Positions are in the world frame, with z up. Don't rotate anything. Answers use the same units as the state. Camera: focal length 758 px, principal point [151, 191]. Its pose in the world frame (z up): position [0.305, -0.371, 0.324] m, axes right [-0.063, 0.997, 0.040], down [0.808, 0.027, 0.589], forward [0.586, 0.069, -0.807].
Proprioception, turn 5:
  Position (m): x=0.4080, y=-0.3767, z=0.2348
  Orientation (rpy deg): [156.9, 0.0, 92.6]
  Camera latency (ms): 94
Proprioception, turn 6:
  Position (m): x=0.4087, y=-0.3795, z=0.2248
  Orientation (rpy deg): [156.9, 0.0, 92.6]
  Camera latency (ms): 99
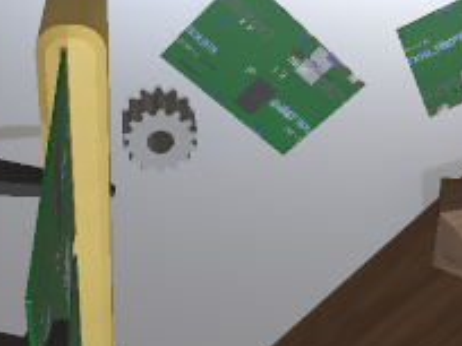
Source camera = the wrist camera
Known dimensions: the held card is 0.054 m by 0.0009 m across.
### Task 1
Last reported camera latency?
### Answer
99 ms

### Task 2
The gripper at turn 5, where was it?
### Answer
x=0.4080, y=-0.3767, z=0.2348

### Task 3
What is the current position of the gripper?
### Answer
x=0.4087, y=-0.3795, z=0.2248

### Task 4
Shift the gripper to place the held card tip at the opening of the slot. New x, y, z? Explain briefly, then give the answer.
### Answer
Now at x=0.4087, y=-0.3795, z=0.2248
Move by x=-0.0001, y=0.0000, z=-0.0007
x: 0.4087 - 0.0001 = 0.4086
y: -0.3795 + 0.0000 = -0.3795
z: 0.2248 - 0.0007 = 0.2241
=> x=0.4086, y=-0.3795, z=0.2241
